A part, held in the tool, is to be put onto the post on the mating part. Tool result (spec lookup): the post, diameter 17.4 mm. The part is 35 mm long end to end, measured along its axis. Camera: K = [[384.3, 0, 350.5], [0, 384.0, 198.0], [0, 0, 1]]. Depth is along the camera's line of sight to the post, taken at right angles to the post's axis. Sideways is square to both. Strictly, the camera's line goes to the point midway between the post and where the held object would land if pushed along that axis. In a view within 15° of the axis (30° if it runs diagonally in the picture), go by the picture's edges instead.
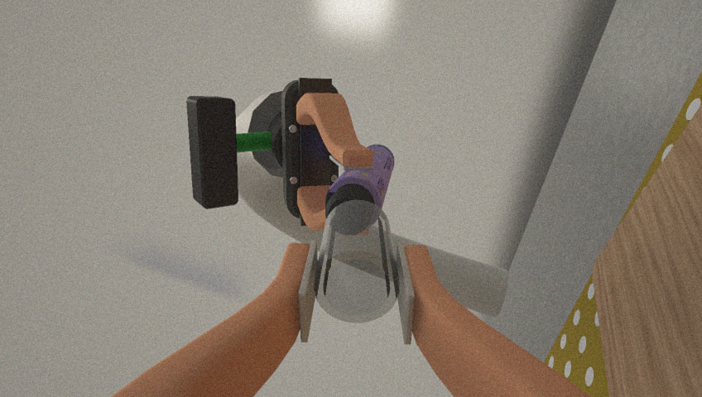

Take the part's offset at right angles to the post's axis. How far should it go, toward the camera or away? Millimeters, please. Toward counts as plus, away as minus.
+0.9 mm

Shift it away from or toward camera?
Toward

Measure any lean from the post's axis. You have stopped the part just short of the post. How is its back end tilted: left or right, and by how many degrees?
Right, 10°

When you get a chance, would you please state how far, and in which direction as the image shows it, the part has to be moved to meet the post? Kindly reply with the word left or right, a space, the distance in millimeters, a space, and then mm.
left 5.5 mm

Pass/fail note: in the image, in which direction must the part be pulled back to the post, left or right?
Left

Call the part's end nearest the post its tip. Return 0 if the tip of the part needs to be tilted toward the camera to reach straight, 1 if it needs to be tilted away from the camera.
1

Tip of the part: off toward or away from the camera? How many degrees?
Toward, 3°

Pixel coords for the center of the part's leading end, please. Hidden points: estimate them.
(357, 229)

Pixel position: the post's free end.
(346, 216)

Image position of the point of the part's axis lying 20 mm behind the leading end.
(356, 259)

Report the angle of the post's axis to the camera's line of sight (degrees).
20 deg

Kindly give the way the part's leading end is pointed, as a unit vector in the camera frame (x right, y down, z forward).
[0.02, -0.37, 0.93]

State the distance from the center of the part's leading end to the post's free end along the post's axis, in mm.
4.8 mm

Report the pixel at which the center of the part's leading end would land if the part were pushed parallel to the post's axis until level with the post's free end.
(359, 225)

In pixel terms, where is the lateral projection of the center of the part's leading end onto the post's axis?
(344, 220)
